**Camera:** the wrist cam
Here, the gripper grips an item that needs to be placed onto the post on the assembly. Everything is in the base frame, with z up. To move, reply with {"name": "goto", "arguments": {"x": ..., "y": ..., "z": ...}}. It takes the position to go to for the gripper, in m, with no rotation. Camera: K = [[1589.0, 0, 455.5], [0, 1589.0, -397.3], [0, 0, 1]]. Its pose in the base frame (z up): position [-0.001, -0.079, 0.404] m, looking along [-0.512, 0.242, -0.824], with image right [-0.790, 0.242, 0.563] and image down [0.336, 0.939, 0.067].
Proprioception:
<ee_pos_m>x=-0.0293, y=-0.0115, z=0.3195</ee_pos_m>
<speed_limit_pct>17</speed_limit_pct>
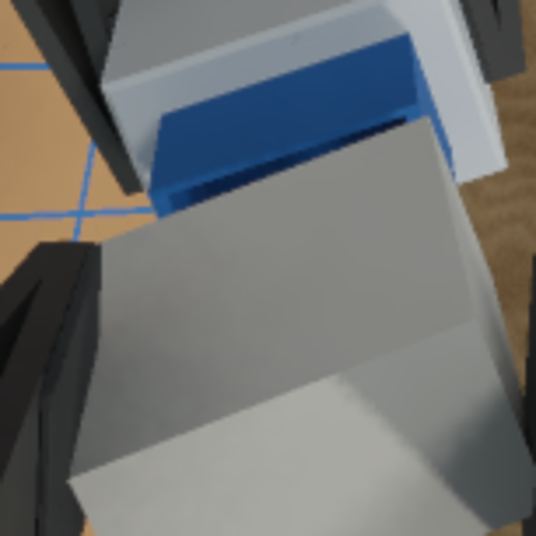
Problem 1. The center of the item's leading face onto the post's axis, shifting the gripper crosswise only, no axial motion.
{"name": "goto", "arguments": {"x": -0.0294, "y": -0.0096, "z": 0.3196}}
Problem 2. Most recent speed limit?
17%
